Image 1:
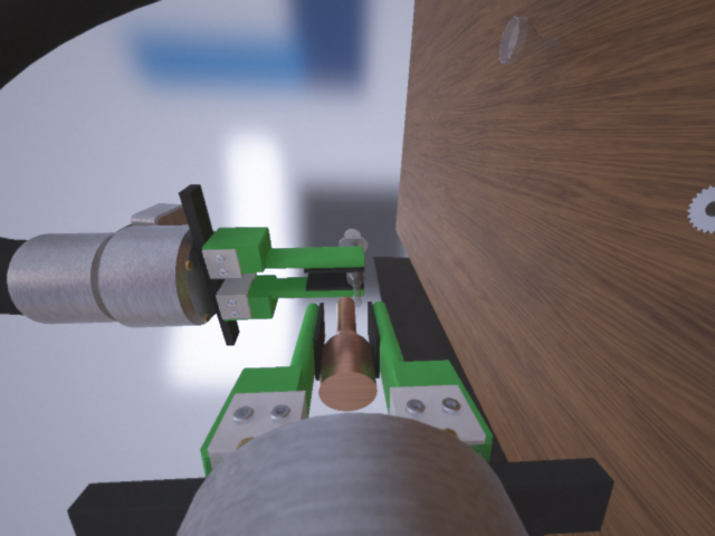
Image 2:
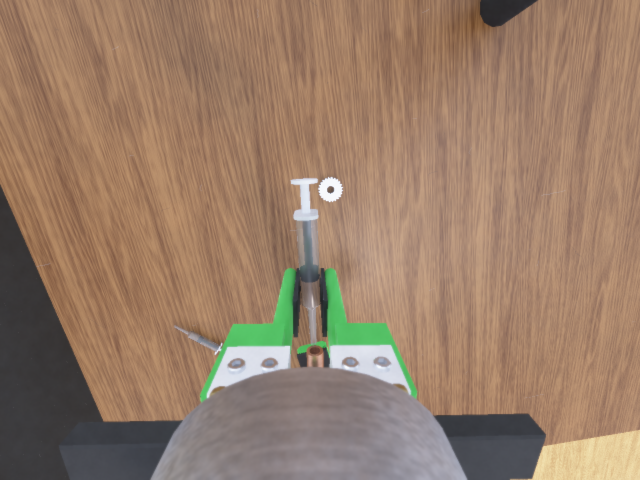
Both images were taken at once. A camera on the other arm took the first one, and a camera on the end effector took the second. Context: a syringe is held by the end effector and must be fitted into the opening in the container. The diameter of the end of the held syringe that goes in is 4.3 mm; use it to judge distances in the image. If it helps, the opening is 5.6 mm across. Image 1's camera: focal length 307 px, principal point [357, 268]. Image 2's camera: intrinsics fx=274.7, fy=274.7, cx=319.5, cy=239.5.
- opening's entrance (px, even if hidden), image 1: [345, 303]
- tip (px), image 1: [357, 304]
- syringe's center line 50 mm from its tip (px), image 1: [354, 258]
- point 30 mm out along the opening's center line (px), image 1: [345, 272]
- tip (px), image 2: [313, 343]
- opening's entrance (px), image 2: [314, 350]
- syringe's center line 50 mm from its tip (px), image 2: [308, 255]
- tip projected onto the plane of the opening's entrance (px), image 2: [313, 343]
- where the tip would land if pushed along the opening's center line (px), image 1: [357, 304]
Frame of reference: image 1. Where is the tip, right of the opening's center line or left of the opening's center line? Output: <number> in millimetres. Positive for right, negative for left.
5.8
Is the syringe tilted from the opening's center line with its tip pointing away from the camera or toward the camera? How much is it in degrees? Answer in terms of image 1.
toward, 1°
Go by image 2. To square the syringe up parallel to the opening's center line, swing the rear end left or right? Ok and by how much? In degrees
right, 1°
